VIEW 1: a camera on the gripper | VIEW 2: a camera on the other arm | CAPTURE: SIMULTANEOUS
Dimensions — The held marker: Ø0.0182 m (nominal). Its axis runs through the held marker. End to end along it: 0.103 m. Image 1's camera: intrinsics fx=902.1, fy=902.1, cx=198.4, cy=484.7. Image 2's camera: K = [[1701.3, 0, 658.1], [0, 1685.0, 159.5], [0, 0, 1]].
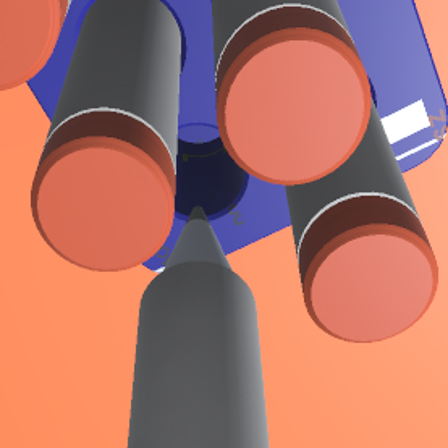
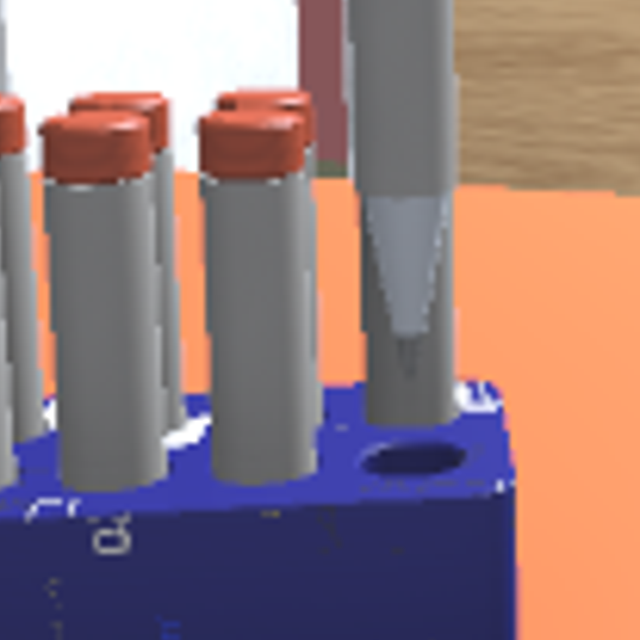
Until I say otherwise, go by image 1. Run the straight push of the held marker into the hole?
Yes. It's lined up and straight, so guide it straight in.

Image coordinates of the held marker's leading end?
(197, 210)

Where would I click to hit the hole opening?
(197, 174)

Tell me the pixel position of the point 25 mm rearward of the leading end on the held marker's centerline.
(197, 280)

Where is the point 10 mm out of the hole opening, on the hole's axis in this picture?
(197, 196)

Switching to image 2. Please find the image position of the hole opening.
(411, 457)

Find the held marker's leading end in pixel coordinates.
(410, 377)

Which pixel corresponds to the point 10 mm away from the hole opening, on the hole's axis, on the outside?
(410, 405)

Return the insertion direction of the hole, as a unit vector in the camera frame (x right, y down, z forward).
[0.00, 0.98, 0.18]

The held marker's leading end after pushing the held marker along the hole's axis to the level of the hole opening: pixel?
(412, 457)

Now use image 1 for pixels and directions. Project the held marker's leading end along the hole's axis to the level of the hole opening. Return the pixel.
(197, 175)
